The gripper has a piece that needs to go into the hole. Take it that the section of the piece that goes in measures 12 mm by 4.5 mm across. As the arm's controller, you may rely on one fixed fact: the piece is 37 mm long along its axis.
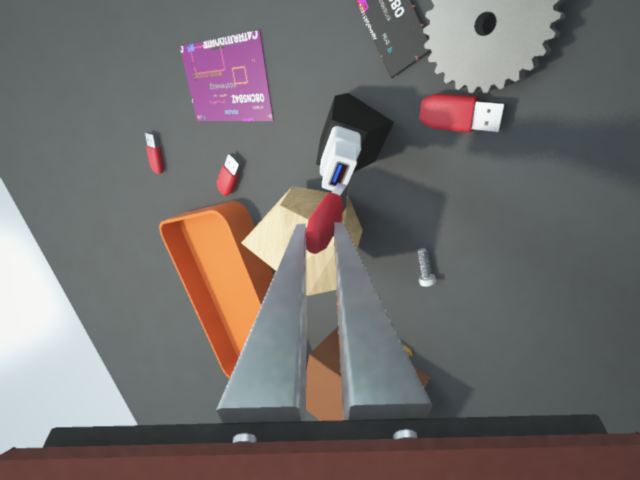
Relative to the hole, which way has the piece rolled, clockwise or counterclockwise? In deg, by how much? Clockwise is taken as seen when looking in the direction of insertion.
counterclockwise, 18°

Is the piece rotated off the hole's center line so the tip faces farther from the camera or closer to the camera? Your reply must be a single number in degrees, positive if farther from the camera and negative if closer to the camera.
4

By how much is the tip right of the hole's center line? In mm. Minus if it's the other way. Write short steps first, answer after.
Tip at (342, 195), hole at (338, 175)
Gap along the axis ≈ 7.6 mm
Pushed straight in, it lands at (342, 185)
Its miss has a component of 4.6 px right
Scale that way ≈ 2.17 px/mm
Offset = 4.6 / 2.17 = 2.1 mm
Answer: 2.1

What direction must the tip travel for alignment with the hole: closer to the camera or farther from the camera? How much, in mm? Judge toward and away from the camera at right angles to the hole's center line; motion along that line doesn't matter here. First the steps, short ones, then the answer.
Tip at (342, 195), hole at (338, 175)
Gap along the axis ≈ 7.6 mm
Pushed straight in, it lands at (342, 185)
Its miss has a component of 10.5 px farther from the camera
Scale that way ≈ 1.84 px/mm
Offset = 10.5 / 1.84 = 5.7 mm
Answer: closer, 5.7 mm

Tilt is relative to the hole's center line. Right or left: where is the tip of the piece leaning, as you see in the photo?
right

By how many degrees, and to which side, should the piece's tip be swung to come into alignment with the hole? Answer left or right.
16 degrees, left

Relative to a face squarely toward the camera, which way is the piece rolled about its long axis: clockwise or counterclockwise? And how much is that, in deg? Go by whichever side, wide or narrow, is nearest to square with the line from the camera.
counterclockwise, 26°
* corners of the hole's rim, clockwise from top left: (338, 162), (348, 165), (339, 187), (329, 184)
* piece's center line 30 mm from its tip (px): (319, 231)
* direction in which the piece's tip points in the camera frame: [0.34, -0.57, 0.75]
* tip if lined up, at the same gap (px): (338, 184)
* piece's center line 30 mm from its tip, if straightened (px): (339, 239)
